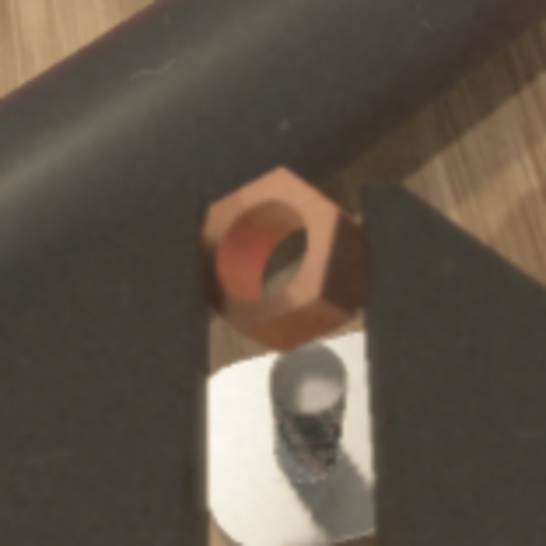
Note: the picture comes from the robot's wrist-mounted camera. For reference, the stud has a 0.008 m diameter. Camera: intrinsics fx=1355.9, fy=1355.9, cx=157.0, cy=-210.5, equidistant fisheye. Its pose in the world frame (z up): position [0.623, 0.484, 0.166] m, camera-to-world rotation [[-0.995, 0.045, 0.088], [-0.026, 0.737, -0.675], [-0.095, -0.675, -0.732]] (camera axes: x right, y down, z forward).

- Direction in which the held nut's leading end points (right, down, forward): [0.59, 0.55, 0.59]
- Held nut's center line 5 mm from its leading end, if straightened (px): (304, 252)
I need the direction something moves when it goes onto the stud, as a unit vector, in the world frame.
[0.00, 0.00, -1.00]
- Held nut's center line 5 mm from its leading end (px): (273, 256)
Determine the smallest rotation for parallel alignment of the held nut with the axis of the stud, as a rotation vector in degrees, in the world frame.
[0, -31, 0]
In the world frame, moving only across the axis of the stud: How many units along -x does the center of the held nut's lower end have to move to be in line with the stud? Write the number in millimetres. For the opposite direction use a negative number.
0.2
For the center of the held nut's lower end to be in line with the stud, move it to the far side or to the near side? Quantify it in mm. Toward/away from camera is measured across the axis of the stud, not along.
Near side, 3.4 mm
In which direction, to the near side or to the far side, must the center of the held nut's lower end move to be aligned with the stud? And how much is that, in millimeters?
Near side, 3.4 mm
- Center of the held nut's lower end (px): (304, 274)
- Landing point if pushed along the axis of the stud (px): (304, 345)
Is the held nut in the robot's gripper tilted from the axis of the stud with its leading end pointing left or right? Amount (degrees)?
Right, 31°
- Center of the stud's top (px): (307, 377)
